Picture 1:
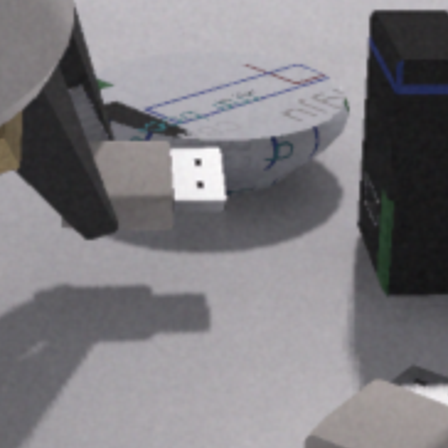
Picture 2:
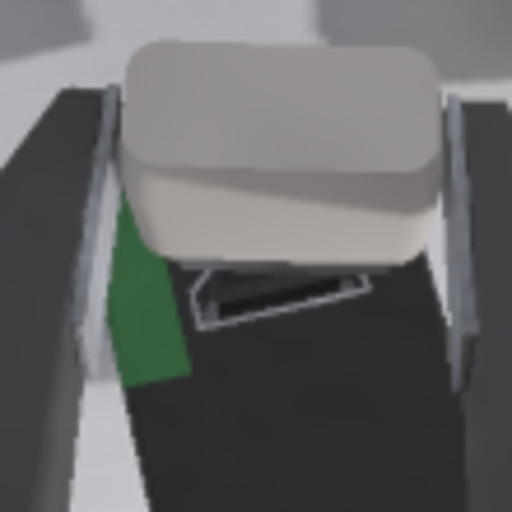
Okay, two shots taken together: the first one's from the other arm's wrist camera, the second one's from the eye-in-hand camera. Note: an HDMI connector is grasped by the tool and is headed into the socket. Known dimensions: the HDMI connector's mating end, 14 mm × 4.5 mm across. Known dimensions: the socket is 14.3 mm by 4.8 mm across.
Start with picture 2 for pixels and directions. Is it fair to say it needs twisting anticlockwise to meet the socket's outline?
Yes
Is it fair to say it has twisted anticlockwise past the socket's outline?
No
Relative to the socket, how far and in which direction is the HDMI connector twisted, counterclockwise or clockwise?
It's twisted 15° clockwise.
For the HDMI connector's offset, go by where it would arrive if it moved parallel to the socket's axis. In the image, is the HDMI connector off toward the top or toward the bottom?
Bottom
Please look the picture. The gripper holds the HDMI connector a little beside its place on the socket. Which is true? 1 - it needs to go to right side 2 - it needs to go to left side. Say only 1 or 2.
2
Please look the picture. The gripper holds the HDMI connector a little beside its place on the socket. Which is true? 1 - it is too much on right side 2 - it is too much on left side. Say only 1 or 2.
1
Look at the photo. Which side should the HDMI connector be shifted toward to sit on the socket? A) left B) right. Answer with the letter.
A
